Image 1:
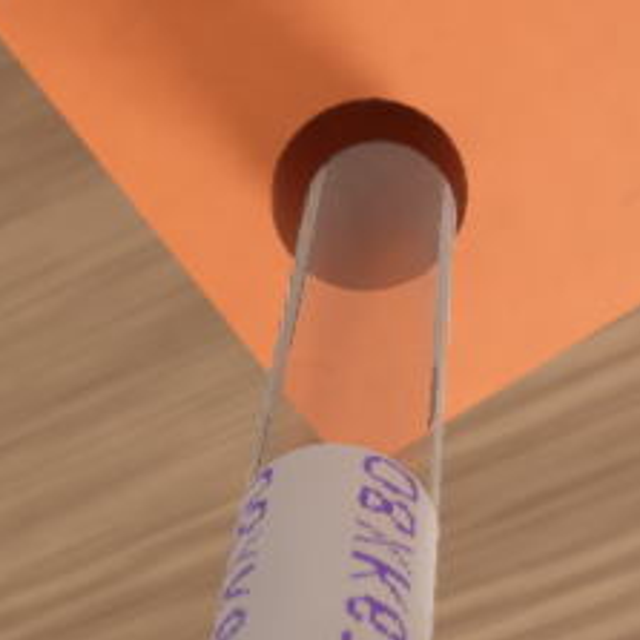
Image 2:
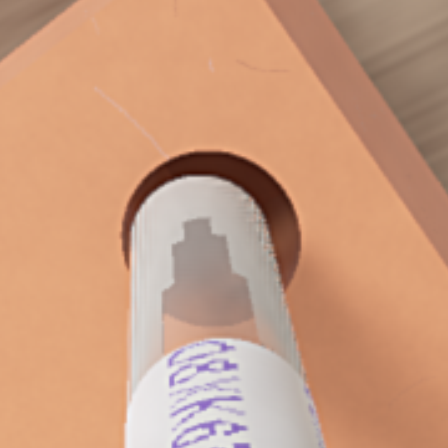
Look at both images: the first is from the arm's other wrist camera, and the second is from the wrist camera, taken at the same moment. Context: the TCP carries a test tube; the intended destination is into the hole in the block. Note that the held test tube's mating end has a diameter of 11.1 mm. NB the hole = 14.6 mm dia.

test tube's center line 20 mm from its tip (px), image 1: (362,347)
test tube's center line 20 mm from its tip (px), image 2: (209,320)
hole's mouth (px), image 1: (369,198)
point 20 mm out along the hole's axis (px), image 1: (378,328)
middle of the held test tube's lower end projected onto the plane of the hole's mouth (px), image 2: (201,237)
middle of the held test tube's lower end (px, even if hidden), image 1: (380,212)
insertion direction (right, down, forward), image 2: [0.01, -0.48, 0.88]
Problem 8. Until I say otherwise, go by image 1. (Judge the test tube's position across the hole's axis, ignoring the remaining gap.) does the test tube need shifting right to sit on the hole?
no
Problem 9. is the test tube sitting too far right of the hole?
yes
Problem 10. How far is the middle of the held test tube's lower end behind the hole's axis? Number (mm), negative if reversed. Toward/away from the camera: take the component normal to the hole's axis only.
0.4
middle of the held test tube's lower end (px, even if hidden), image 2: (199,243)
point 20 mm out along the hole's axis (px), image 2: (194,320)
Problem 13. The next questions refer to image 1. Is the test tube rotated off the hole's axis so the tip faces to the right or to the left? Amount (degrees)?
6° right
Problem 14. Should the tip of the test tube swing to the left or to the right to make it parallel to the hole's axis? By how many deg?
6° left
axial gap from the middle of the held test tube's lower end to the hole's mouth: 1.6 mm
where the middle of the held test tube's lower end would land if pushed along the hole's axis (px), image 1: (379,202)
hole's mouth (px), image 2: (211,241)
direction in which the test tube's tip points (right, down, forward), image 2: [-0.09, -0.47, 0.88]
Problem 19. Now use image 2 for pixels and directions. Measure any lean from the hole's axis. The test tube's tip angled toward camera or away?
away
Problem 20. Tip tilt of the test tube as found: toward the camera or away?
As found, the tip is tilted 2° away from the camera.
